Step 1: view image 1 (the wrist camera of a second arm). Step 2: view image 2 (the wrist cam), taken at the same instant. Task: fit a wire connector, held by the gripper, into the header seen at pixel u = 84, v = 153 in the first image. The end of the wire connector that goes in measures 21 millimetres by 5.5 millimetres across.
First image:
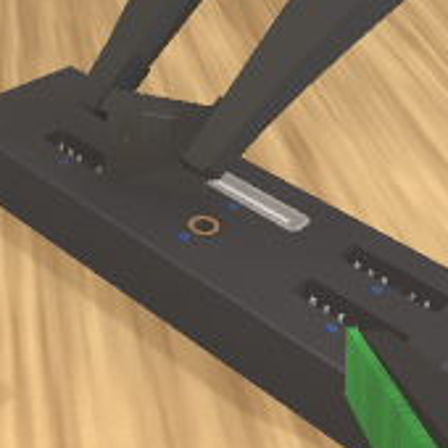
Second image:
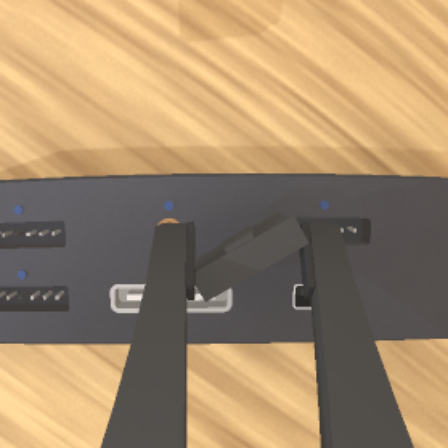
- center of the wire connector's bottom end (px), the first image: [155, 182]
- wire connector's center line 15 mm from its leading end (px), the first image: [160, 120]
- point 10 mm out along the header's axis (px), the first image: [86, 113]
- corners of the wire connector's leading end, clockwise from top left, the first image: [109, 166], [207, 185], [202, 200], [102, 180]
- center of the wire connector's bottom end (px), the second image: [243, 246]
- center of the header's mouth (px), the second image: [323, 231]
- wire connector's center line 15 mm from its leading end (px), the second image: [248, 256]
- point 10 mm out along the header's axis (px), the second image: [333, 236]
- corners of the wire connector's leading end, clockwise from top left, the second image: [195, 259], [279, 211], [291, 233], [208, 280]
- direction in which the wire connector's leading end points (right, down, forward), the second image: [0.00, -0.20, 0.98]
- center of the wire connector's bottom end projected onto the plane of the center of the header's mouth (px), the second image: [243, 246]
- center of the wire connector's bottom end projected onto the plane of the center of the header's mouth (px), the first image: [155, 183]

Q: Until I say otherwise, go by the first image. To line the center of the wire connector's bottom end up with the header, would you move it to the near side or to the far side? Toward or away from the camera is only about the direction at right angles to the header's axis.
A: far side

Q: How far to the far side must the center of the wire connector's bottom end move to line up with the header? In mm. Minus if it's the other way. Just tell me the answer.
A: 9.8

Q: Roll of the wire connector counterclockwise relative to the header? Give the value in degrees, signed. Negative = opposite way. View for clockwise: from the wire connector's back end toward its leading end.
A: 30

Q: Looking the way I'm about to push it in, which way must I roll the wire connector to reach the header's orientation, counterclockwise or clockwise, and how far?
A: Clockwise, 30°.

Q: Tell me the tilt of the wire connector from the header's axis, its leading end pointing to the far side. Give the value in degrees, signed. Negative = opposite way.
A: 0

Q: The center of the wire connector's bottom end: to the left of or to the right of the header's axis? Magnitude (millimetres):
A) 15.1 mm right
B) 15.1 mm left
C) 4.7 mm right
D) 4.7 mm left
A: A

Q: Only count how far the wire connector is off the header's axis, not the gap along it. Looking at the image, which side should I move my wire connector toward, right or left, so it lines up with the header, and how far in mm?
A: Left, 15.1 mm

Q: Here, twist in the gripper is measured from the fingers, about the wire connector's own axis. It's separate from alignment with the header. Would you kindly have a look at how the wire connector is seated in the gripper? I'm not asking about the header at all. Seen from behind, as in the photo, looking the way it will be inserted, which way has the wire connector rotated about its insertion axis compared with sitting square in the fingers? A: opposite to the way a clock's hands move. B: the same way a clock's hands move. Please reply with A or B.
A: A

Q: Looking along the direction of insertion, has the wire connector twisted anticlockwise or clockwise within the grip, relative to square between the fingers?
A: anticlockwise
